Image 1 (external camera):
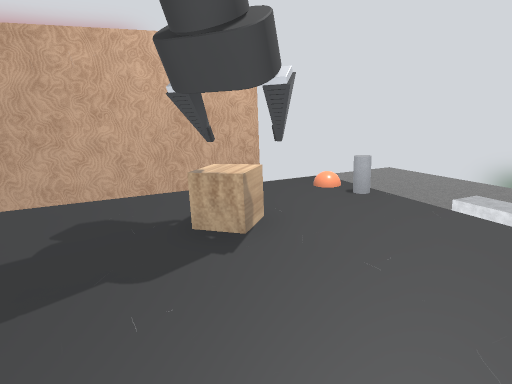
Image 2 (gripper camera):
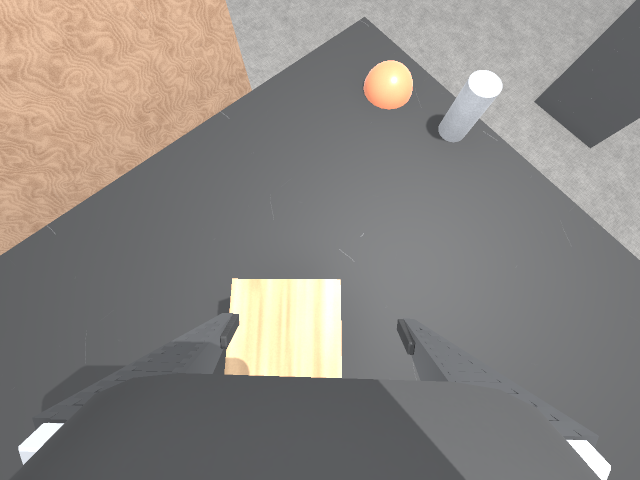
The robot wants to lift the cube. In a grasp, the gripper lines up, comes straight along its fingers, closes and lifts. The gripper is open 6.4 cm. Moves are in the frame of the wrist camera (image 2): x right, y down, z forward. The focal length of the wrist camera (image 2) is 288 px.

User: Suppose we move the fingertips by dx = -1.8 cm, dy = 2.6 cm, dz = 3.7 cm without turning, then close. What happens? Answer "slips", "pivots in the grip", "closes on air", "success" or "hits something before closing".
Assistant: success

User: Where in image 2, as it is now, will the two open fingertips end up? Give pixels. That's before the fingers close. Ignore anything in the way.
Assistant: [224, 348] and [344, 352]

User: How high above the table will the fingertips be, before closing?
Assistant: 4.0 cm

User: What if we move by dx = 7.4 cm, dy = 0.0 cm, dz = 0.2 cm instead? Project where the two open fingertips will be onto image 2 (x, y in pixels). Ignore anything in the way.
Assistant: [419, 317] and [574, 322]

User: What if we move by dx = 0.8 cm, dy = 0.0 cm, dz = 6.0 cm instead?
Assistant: [279, 292] and [383, 295]

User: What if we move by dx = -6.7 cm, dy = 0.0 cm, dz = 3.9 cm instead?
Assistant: [136, 299] and [253, 302]

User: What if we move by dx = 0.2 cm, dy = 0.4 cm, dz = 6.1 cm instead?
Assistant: [271, 299] and [374, 302]

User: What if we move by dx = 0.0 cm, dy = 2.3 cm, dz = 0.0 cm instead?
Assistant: [239, 375] and [396, 381]

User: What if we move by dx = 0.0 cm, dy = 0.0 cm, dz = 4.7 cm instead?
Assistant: [262, 296] and [374, 299]

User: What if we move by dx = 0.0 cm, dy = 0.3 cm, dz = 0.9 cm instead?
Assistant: [245, 320] and [391, 324]
